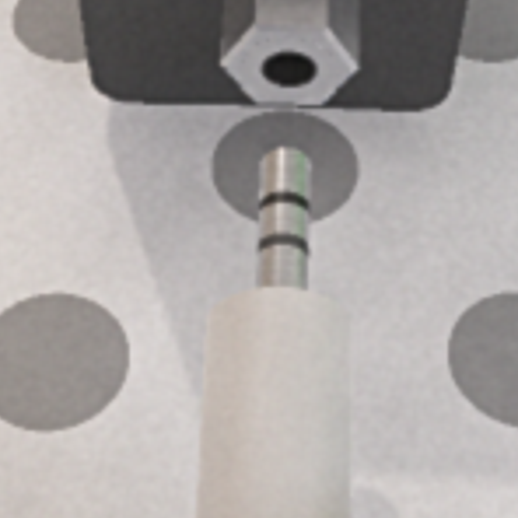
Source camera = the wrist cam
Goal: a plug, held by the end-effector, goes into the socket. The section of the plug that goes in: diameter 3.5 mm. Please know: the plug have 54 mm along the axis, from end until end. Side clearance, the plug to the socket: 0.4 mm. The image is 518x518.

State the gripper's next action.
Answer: It's lined up and straight, so slide it straight in.

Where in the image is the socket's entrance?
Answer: (289, 69)

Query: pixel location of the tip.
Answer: (286, 158)

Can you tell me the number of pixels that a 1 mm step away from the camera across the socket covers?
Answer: 8.8

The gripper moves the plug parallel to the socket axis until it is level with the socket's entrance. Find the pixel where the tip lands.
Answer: (289, 71)
